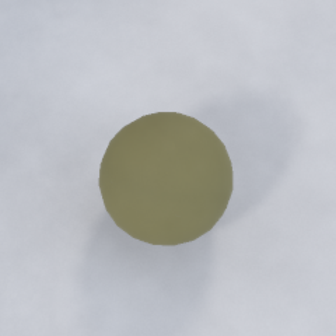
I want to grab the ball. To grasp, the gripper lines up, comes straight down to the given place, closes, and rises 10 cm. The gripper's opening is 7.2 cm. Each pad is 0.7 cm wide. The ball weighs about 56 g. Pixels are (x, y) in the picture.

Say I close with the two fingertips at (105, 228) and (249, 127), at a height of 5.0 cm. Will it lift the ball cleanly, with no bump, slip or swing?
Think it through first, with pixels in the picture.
Way in: clear.
The fingers overlap it by 0.5 cm from their tips.
They meet a corner or a slope.
That's too steep for friction to hold.
Answer: No.
